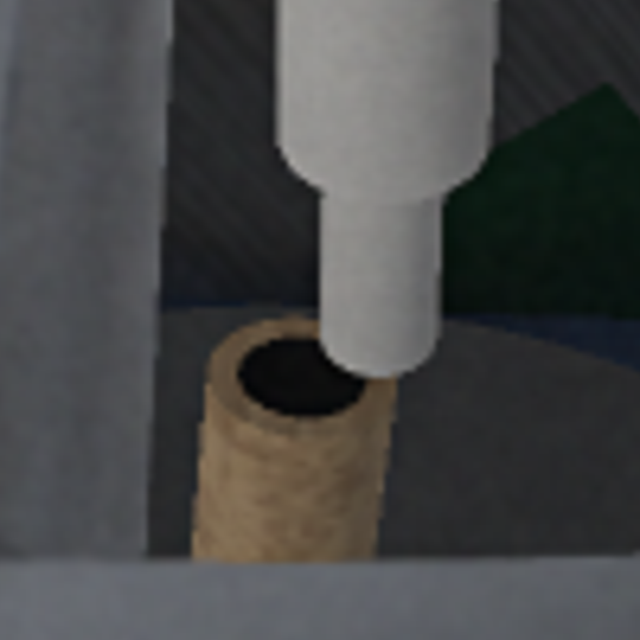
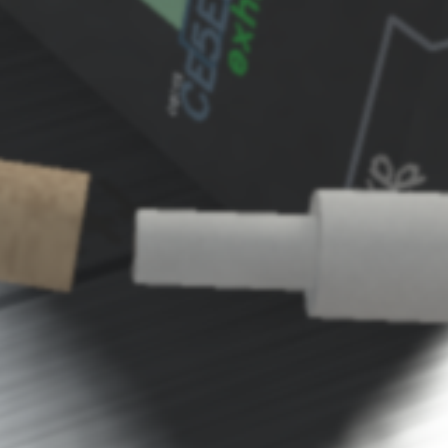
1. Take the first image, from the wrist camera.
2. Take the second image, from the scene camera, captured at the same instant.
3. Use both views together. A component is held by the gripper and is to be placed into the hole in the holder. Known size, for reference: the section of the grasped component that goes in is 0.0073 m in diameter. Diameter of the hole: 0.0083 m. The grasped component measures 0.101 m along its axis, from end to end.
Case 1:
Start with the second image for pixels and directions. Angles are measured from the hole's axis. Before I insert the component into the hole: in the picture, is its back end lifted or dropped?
Lifted

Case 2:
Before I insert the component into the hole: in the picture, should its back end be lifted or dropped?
Dropped

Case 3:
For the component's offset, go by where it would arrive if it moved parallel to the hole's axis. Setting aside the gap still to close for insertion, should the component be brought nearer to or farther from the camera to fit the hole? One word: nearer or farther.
farther

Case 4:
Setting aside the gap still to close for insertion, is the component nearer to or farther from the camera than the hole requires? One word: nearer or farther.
nearer
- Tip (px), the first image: (378, 338)
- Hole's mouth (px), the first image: (302, 376)
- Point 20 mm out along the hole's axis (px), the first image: (329, 128)
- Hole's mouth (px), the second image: (79, 232)
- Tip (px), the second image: (135, 246)
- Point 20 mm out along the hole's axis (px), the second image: (279, 263)
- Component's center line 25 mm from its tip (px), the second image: (398, 256)
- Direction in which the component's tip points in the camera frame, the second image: [-0.98, -0.04, 0.18]
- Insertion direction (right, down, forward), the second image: [-0.97, -0.16, 0.18]
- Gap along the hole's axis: 5.7 mm
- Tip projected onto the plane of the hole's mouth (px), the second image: (78, 237)
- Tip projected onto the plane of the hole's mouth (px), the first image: (369, 405)

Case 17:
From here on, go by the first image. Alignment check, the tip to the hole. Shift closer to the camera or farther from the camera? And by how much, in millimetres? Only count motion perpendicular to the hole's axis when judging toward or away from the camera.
Farther, 2.1 mm

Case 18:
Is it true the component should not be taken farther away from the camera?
No
